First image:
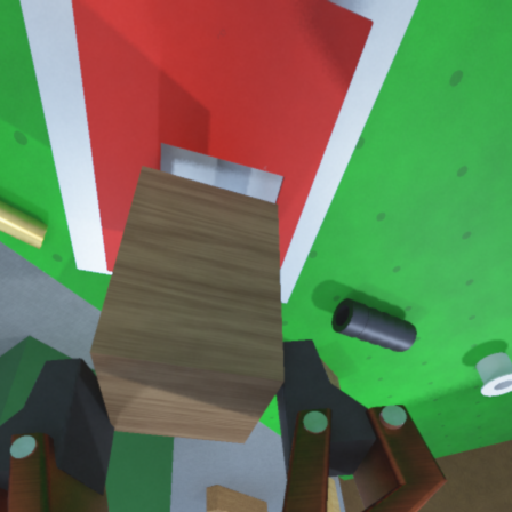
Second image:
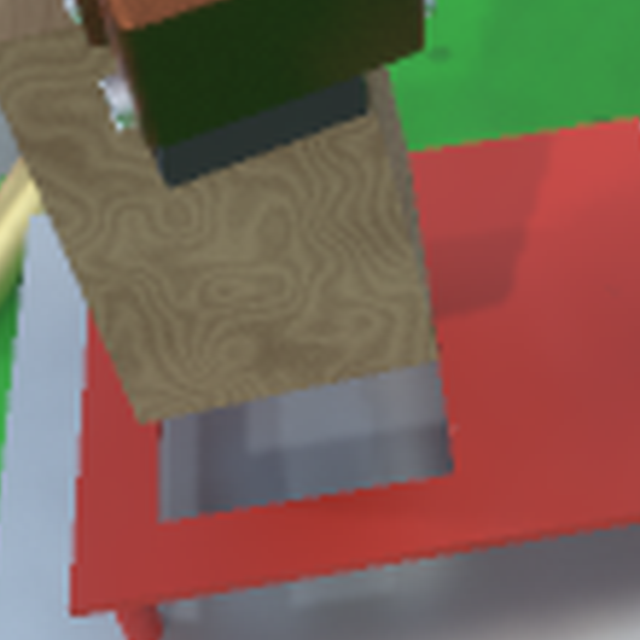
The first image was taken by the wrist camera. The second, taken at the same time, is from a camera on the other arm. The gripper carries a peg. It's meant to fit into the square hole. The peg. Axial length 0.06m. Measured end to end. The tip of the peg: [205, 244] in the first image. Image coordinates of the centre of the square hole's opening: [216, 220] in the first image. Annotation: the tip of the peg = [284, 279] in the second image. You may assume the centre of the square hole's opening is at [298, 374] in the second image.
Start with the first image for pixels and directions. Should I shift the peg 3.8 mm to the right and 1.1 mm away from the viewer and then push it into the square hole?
Not yet. Tilt the peg's back end 4° to the right and 4° toward the viewer, pivoting on its tip. Then make that move, and slide it straight in.

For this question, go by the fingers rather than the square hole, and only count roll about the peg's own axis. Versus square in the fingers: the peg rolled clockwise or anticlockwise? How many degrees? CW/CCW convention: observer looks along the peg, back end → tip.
17° clockwise

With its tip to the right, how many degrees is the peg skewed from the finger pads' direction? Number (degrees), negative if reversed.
5
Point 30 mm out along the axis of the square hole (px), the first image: [217, 278]
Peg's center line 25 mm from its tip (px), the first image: [198, 301]
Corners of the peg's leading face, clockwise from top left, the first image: [142, 165], [278, 204], [247, 297], [146, 276]
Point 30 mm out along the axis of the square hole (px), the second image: [263, 227]
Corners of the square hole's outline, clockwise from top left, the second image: [161, 287], [421, 246], [454, 473], [156, 523]
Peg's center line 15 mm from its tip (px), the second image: [257, 198]
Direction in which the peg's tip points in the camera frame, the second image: [0.16, 0.80, 0.57]
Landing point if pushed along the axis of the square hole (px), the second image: [300, 350]
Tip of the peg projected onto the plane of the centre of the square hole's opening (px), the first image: [205, 216]
